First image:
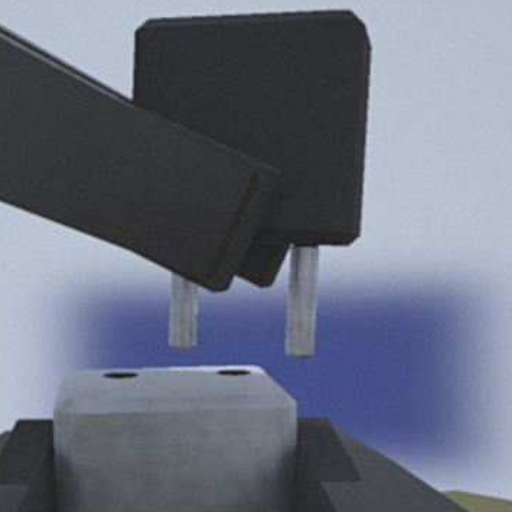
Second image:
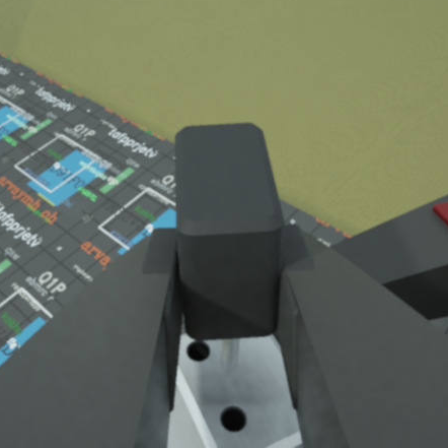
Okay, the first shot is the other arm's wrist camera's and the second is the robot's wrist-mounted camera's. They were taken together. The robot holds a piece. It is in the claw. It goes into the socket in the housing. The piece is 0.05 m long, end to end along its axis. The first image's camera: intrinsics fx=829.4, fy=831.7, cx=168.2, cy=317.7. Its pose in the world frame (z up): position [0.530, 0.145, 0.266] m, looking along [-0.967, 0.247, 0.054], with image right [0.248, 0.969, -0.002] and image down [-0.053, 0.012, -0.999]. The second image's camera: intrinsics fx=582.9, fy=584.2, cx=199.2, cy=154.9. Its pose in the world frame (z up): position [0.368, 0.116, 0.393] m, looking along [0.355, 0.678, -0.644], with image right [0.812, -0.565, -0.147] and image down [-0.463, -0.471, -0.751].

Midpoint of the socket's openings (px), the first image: [177, 373]
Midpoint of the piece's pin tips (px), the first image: [239, 351]
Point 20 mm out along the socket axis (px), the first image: [176, 254]
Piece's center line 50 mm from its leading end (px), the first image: [255, 28]
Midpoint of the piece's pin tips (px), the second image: [226, 329]
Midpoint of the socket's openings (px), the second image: [215, 383]
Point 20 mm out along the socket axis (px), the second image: [217, 331]
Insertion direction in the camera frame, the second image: [-0.01, 0.79, 0.61]
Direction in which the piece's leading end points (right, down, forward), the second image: [0.04, 0.81, 0.58]
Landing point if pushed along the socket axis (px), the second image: [226, 340]
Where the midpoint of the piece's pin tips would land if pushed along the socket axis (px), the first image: [239, 380]
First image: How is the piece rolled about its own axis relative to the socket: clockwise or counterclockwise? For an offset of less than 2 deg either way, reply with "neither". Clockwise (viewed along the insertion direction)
Clockwise
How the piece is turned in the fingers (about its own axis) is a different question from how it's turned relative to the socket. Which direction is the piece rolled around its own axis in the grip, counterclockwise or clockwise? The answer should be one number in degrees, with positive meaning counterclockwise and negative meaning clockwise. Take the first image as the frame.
2.7
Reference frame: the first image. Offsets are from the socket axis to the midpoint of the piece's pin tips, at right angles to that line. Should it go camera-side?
No.
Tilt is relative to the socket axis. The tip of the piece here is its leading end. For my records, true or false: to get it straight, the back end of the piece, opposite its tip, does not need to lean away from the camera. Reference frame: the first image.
True
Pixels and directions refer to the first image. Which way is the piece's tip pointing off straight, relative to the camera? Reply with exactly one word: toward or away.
toward
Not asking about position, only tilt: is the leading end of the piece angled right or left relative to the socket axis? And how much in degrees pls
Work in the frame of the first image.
Left, 3.0 deg
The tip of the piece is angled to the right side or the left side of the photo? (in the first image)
It is angled to the left side.
